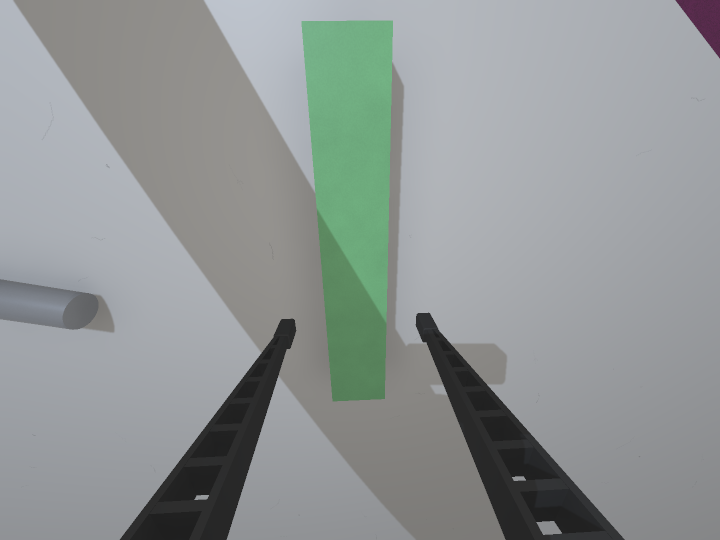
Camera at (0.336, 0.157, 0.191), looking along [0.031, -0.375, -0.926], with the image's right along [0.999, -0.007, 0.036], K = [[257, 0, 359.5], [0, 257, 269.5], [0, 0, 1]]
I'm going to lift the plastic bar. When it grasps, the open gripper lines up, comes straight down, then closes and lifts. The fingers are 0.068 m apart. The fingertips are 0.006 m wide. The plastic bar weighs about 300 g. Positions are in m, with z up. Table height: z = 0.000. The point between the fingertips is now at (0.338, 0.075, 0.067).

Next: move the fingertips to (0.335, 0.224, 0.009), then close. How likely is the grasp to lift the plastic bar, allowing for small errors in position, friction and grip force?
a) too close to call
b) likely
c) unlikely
a
